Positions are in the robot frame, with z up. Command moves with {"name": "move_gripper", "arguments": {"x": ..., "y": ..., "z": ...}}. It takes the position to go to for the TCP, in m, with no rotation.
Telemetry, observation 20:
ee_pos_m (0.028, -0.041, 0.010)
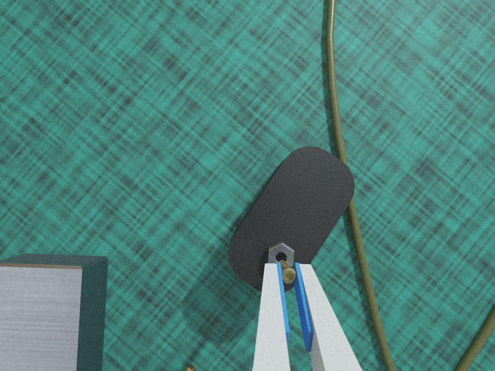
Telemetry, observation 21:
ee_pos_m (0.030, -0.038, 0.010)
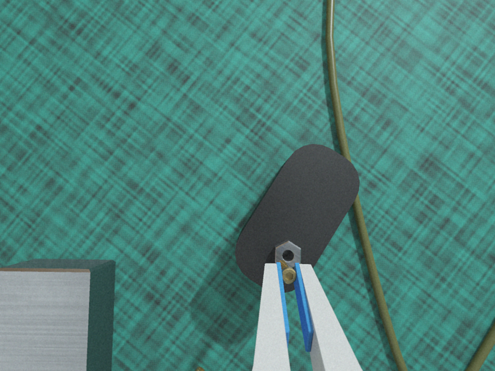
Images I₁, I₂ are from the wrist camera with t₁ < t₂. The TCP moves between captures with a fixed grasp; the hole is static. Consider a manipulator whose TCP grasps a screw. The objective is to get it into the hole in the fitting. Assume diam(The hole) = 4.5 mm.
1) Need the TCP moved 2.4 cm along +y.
{"name": "move_gripper", "arguments": {"x": 0.030, "y": -0.014, "z": 0.010}}

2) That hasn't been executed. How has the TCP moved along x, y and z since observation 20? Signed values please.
(0.002, 0.003, 0.000)
